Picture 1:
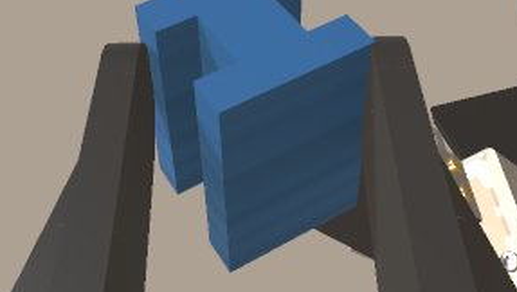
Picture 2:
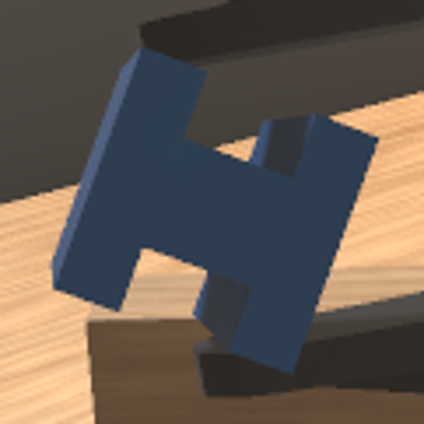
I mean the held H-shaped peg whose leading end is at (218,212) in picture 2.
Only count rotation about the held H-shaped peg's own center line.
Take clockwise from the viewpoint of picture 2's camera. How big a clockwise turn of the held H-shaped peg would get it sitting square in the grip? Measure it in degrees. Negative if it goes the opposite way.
-30
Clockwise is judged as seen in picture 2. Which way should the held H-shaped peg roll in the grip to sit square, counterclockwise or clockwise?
Counterclockwise
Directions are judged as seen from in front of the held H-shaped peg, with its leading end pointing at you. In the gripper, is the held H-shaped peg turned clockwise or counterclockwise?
Clockwise
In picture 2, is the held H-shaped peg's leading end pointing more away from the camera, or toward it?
Toward
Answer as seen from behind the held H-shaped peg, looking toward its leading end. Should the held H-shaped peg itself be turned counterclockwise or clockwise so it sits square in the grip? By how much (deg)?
30 degrees clockwise
